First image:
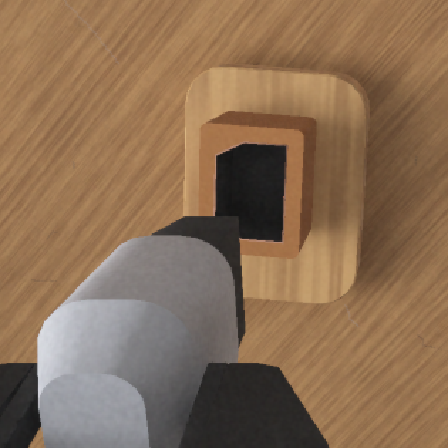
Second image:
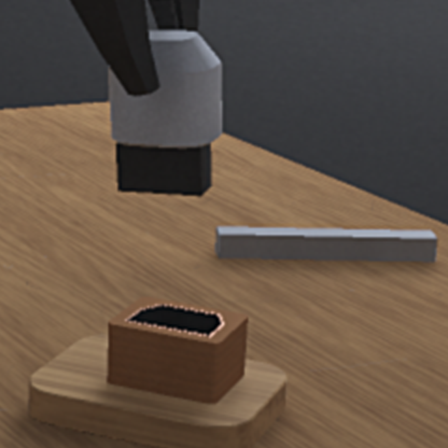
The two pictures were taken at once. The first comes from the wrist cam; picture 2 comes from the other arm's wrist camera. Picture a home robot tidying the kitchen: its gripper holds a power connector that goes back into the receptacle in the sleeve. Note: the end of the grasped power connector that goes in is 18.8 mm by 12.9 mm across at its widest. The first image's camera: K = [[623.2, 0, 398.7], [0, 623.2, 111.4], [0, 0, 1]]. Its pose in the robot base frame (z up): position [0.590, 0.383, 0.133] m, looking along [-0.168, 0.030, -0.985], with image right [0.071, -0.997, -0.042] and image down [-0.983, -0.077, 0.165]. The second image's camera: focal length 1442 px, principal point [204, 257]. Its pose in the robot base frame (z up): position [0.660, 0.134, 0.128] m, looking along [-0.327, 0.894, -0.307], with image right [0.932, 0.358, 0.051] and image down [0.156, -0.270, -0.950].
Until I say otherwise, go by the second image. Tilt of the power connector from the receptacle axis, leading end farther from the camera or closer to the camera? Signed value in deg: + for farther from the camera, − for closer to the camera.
1.2
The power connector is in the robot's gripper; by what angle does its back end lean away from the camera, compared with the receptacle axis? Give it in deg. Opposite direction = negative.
-1.2
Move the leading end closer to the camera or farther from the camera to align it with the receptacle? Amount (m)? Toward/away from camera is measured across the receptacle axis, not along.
0.000 m
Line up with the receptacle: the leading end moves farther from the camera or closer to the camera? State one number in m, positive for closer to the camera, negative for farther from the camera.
0.000
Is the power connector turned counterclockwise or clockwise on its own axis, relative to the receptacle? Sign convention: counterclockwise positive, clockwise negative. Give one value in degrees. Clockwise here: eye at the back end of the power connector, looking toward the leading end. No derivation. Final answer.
3.9
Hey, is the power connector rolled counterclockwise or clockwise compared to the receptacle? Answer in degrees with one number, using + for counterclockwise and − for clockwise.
3.9
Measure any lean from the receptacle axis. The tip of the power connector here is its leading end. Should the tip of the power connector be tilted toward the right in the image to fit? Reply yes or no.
no
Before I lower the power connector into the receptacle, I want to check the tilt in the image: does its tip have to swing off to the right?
No
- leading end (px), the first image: [199, 274]
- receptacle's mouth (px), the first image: [249, 191]
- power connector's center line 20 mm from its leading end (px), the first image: [146, 356]
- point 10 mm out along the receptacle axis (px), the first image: [234, 208]
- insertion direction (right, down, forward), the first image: [0.04, -0.17, 0.99]
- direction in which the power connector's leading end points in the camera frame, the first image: [0.00, -0.23, 0.97]
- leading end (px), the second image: [168, 186]
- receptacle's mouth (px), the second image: [179, 318]
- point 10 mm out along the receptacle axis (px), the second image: [181, 276]
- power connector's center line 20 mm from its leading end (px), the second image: [165, 95]
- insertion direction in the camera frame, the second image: [-0.05, 0.95, 0.31]
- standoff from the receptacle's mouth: 0.030 m
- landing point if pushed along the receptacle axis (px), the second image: [163, 317]
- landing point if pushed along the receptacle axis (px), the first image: [254, 209]
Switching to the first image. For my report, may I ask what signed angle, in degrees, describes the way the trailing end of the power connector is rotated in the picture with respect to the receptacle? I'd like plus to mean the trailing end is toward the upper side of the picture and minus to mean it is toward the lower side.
-4.0°
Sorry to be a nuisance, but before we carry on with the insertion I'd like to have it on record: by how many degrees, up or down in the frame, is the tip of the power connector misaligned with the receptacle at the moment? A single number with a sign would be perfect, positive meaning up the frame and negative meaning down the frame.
+4.0°
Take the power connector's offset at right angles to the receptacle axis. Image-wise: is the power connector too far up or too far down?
Too far down
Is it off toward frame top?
No
